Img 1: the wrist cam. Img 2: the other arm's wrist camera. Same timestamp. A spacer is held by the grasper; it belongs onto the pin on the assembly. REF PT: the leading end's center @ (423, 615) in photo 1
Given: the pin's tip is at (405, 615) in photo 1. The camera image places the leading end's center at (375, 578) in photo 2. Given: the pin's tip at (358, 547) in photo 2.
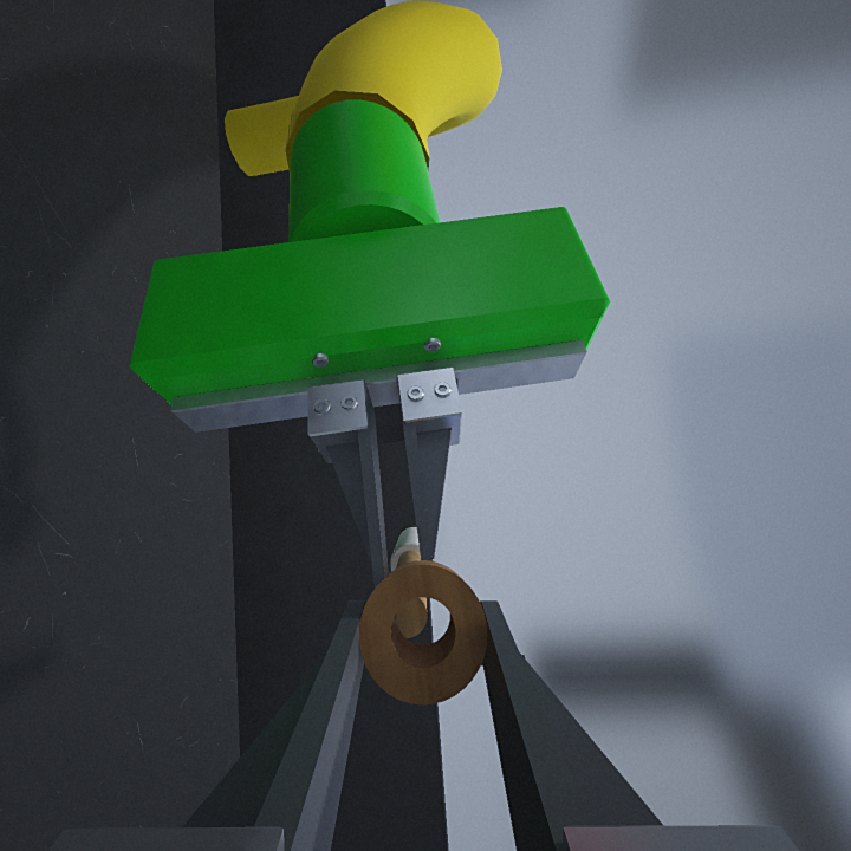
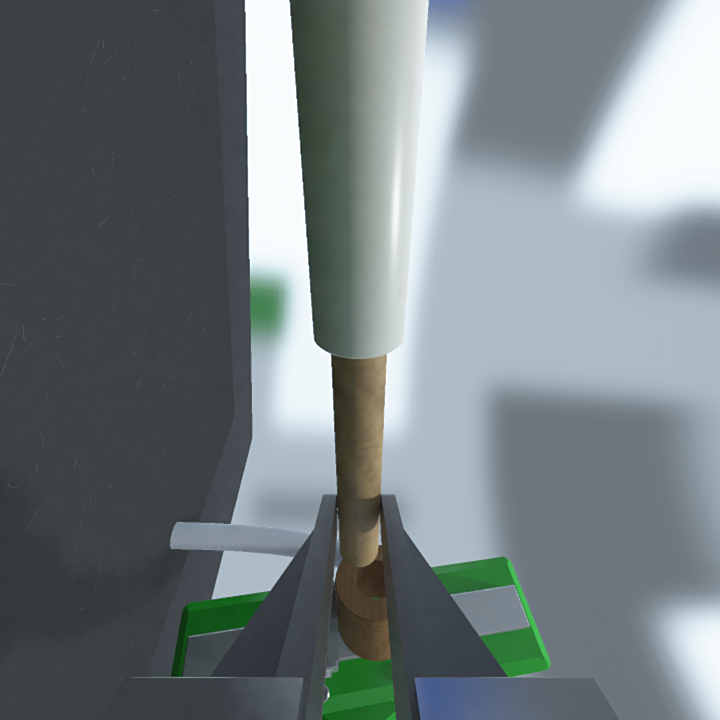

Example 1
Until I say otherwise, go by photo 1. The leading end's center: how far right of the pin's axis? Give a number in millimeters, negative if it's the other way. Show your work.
Leading end at (423, 615), pin at (405, 615)
Gap along the axis ≈ 9.6 mm
Pushed straight on, it lands at (422, 601)
Its miss has a component of 16.9 px right
Scale that way ≈ 4.54 px/mm
Offset = 16.9 / 4.54 = 3.7 mm
So: 3.7
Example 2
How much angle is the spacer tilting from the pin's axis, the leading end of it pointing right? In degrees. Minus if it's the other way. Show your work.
Leading end at (423, 615)
10 mm back along its center line: (423, 625)
If it were straight, that would be at (423, 633)
The difference has a component of 0.7 px left
At about 5.72 px/mm, that's 0.7 / 5.72 = 0.1 mm
Its rear end leans asin(0.1 / 10) = 1° that way, so its leading end points right
So: 1
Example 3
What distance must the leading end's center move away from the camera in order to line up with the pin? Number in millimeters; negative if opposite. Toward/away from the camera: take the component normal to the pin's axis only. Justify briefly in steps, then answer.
Photo 1: leading end at (423, 615), pin at (405, 615)
Photo 2: leading end at (375, 578), pin at (358, 547)
Let g be the gap along the axis, d the offset away from photo 1's camera, and s the offset to the right in photo 1
s ≈ 3.7 mm
In photo 1 it looks -0.4 mm out along the axis: 0.29 g + 0.95 d - 0.06 s = -0.4
In photo 2 it looks 7.0 mm out along the axis: 0.53 g - 0.83 d - 0.17 s = 7.0
Solving: g = 9.5 mm, d = -3.1 mm
So: 3.1
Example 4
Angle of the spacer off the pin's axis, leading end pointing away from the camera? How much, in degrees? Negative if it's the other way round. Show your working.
If it were straight, the spacer would be seen about 17° from end-on
It's seen about 9° from end-on
Its rear end leans 17 - 9 = 8° closer to the camera, so its leading end points farther from the camera
So: 8
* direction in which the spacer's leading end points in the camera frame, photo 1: [0.00, 0.26, 0.97]
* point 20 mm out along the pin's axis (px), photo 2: (358, 590)
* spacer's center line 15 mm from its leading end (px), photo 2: (375, 616)
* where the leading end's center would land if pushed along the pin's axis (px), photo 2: (376, 556)
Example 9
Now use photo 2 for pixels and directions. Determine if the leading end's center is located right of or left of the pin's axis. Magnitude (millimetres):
right, 4.4 mm
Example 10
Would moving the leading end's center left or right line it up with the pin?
left
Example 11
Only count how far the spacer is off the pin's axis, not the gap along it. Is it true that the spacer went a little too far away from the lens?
No
